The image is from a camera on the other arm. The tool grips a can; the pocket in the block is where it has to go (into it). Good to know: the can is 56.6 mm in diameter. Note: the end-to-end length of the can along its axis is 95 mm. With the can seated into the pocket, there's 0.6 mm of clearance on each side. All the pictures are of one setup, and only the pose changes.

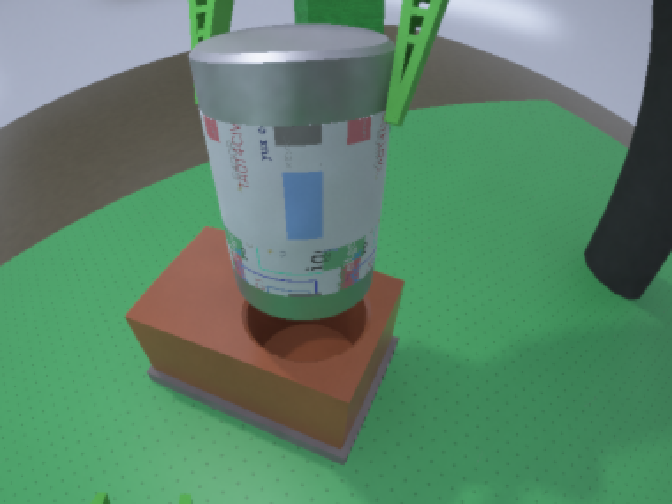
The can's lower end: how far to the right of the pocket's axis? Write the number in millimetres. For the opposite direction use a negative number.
-0.5
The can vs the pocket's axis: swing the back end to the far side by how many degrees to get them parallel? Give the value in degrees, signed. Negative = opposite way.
0
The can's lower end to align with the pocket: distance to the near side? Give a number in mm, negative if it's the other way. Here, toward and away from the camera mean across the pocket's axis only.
-4.1
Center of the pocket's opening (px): [306, 308]

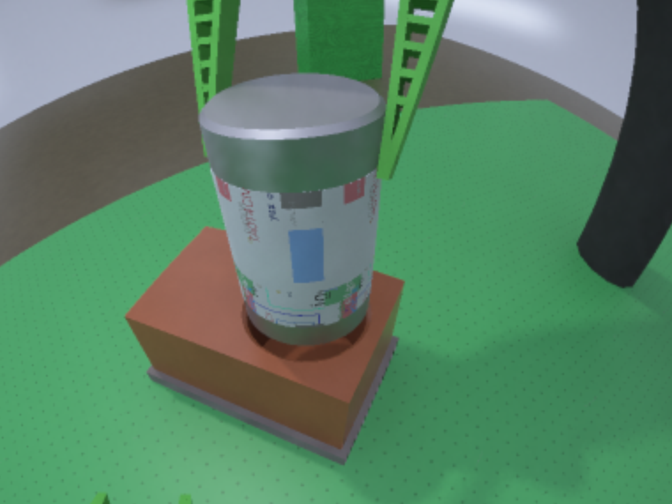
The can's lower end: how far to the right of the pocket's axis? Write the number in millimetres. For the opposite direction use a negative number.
0.5
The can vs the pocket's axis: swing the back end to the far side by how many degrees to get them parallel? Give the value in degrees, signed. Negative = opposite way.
2
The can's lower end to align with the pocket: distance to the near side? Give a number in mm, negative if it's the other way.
0.1
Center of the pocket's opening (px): [306, 308]

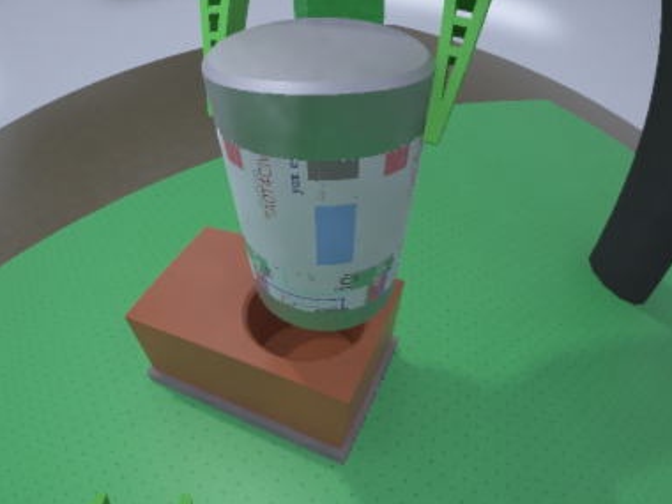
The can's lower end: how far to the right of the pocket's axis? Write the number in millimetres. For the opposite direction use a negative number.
8.1
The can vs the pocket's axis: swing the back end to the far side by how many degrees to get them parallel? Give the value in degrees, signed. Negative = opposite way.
8
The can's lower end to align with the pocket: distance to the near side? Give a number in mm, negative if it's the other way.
-7.0
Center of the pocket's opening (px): [306, 308]

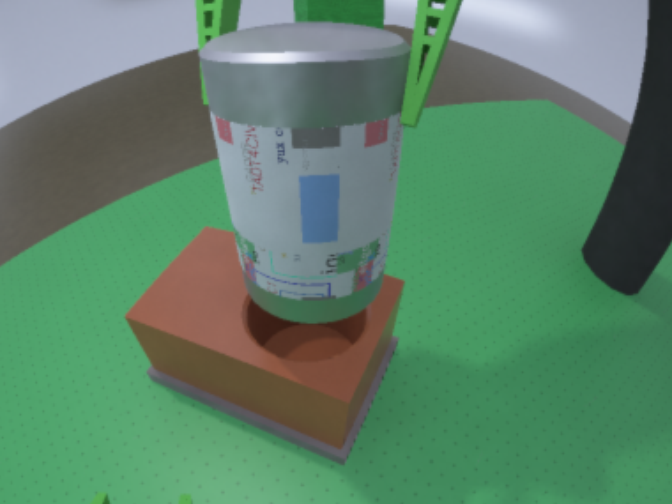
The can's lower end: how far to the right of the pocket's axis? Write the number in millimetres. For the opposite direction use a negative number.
3.3
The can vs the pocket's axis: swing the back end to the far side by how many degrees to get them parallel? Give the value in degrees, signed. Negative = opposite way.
1
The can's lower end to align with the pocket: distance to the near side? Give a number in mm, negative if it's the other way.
-5.9
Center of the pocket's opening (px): [306, 308]

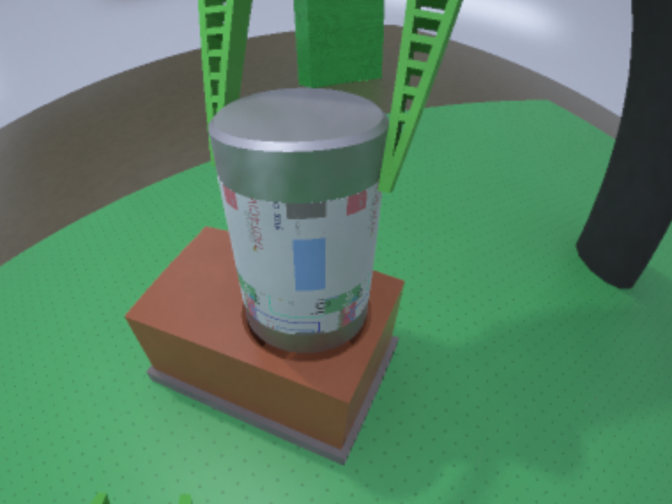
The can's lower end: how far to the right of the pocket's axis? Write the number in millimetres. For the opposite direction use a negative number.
0.0
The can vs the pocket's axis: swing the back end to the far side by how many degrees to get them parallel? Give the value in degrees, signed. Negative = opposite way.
0
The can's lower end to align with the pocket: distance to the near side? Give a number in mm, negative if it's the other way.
0.0
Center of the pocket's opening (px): [306, 308]

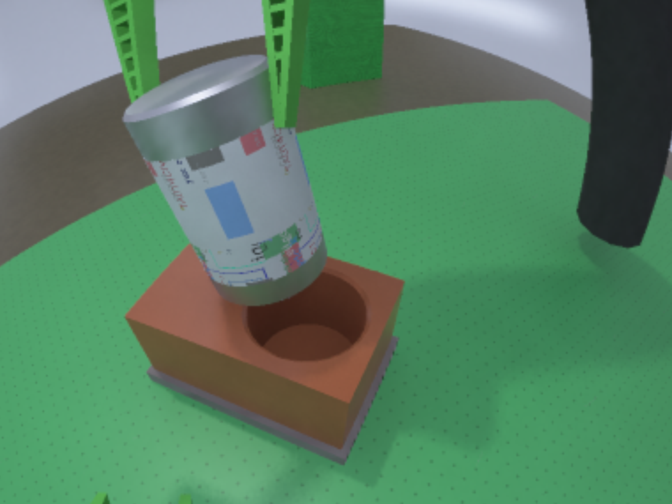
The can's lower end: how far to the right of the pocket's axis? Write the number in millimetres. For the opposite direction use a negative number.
-15.6
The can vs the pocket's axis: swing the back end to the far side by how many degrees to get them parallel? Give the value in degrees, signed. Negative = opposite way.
-2
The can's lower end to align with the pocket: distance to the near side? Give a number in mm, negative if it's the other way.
19.4
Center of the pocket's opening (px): [306, 308]

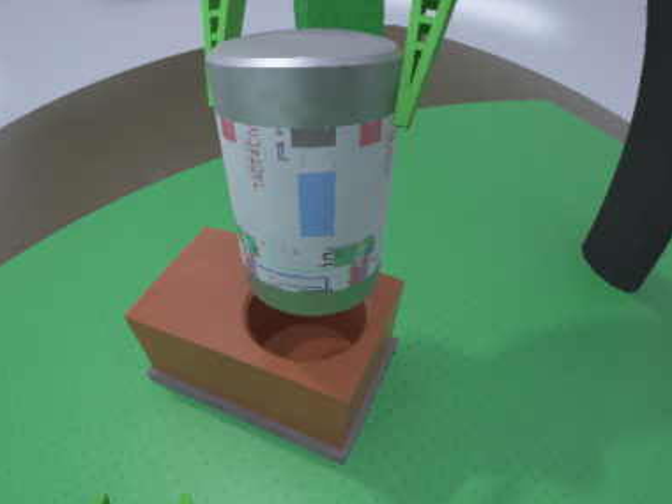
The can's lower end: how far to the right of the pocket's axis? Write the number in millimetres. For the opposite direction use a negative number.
3.0
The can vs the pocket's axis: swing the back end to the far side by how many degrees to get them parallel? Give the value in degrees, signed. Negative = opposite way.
0
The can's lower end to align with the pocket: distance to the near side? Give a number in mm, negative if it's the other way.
0.3
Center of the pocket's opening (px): [306, 308]

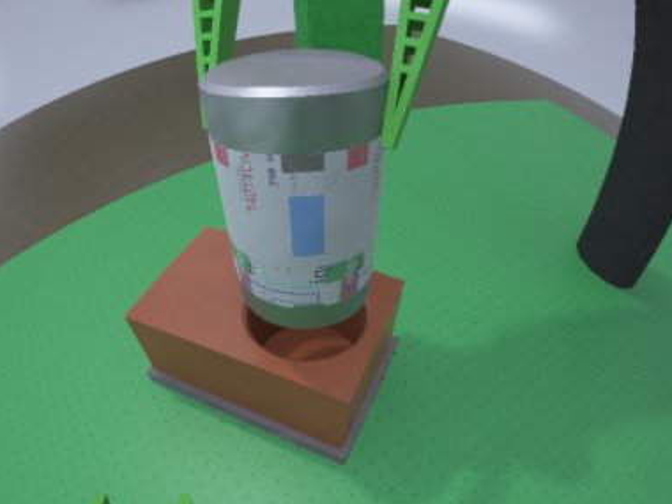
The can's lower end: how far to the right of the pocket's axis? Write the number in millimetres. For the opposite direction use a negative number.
-0.1
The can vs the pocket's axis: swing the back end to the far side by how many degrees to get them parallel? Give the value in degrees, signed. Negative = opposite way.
0
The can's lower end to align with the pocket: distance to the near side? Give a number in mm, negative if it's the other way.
0.3
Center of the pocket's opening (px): [306, 308]
